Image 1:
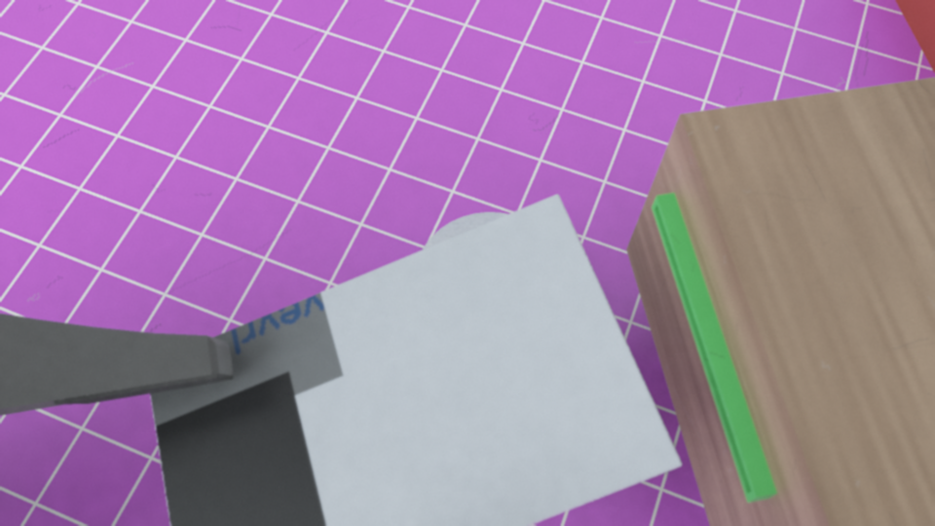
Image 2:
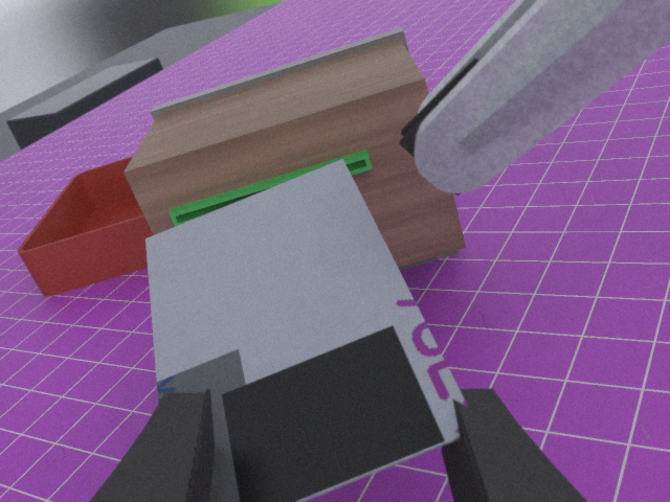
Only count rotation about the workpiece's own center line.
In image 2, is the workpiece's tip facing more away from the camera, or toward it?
away

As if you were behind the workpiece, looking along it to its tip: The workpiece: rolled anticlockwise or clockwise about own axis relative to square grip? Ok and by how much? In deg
anticlockwise, 18°

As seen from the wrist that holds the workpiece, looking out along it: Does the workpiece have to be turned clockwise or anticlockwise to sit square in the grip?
clockwise
